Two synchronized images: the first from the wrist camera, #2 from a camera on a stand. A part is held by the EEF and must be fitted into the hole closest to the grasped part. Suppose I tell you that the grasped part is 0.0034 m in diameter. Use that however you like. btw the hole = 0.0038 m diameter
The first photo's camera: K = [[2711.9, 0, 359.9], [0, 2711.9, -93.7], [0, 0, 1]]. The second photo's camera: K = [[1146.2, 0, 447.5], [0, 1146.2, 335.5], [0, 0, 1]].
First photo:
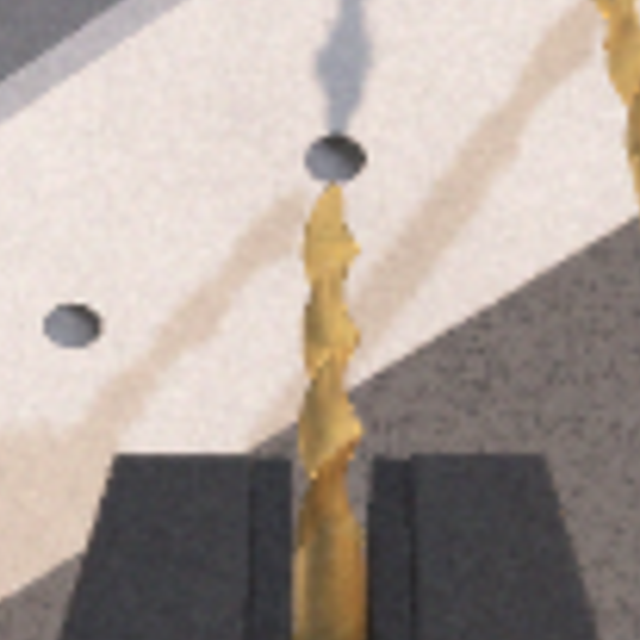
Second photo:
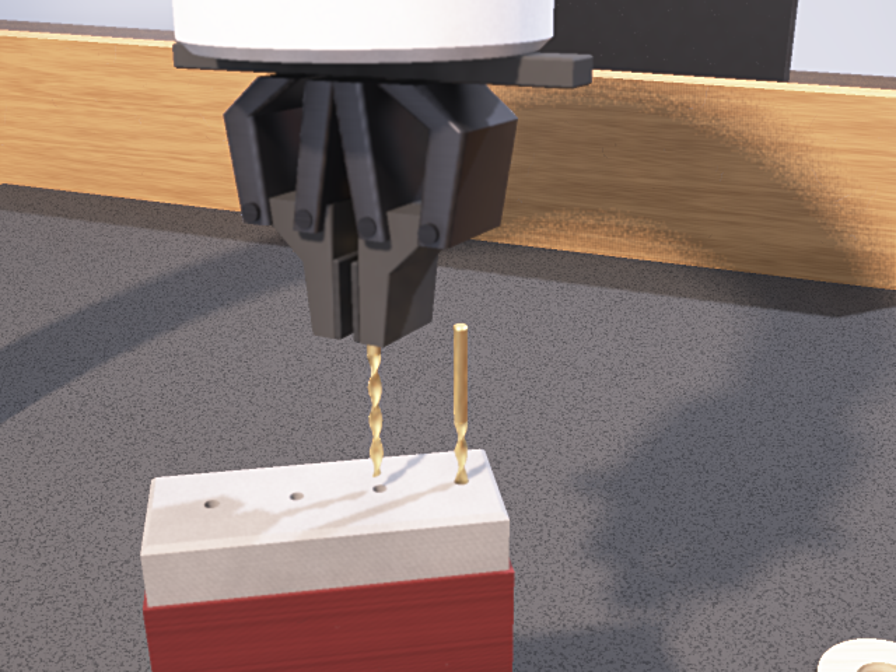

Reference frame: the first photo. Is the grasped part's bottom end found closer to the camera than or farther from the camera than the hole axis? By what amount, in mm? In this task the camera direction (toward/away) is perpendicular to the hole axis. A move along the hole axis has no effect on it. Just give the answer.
0.4 mm farther
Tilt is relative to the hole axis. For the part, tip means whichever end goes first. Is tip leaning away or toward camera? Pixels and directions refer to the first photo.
away
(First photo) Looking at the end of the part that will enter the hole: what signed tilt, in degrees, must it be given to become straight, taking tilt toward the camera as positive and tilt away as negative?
6°
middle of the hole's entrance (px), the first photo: [334, 159]
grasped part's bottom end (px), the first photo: [331, 207]
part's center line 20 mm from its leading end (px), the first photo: [330, 413]
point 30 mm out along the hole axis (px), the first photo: [365, 519]
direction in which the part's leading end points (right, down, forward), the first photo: [-0.01, -0.44, 0.90]
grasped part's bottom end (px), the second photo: [376, 474]
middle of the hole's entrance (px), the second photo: [379, 488]
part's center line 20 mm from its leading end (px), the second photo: [375, 399]
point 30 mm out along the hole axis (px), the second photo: [375, 381]
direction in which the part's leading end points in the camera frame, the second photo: [0.00, 0.95, 0.31]
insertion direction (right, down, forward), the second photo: [0.01, 0.91, 0.43]
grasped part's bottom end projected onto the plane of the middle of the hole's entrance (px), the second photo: [377, 489]
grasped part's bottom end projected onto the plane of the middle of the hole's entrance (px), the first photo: [328, 164]
